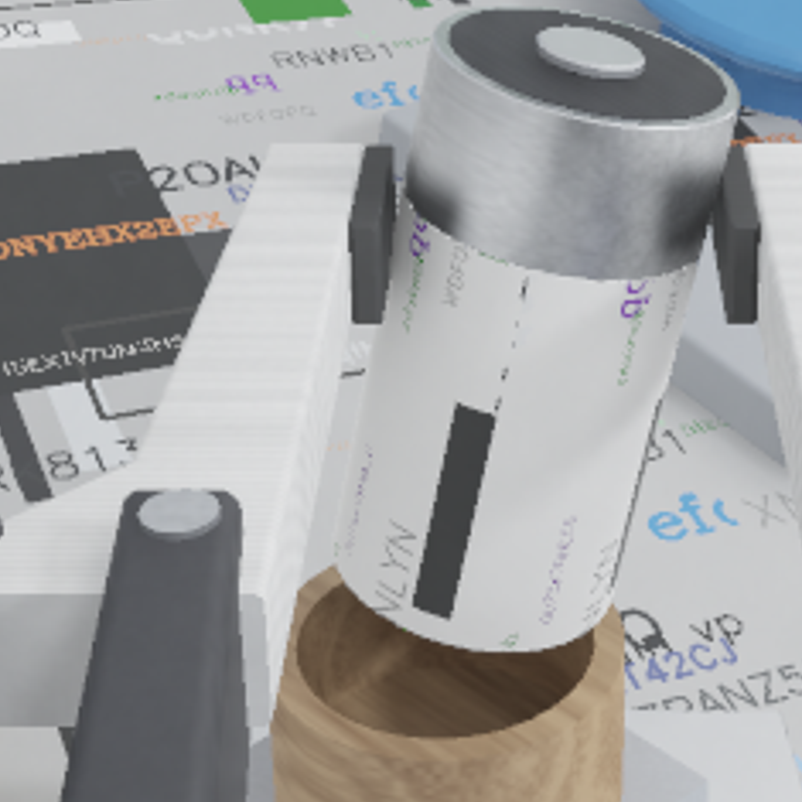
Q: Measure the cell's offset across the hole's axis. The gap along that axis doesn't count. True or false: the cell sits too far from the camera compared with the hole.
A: True
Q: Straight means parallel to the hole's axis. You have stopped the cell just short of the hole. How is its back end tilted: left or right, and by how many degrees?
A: Right, 12°
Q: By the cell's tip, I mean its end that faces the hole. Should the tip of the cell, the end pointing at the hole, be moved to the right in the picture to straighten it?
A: Yes
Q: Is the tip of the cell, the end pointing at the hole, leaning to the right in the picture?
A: No
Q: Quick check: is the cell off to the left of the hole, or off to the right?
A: It's off to the right.
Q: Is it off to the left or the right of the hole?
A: right
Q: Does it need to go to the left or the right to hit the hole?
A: left
